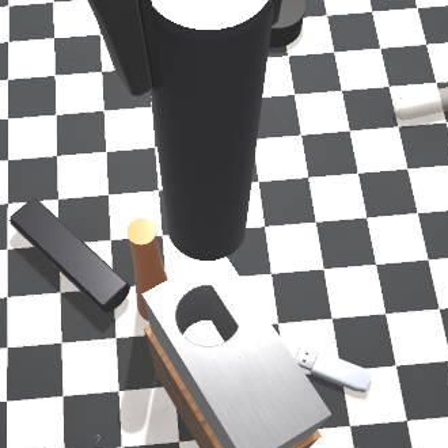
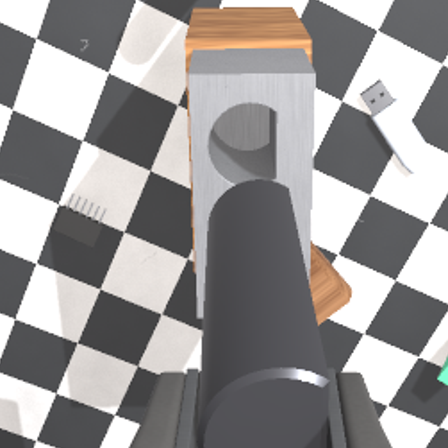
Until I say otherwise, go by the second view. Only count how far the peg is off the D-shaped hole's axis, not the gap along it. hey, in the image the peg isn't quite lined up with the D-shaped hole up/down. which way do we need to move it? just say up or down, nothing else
down
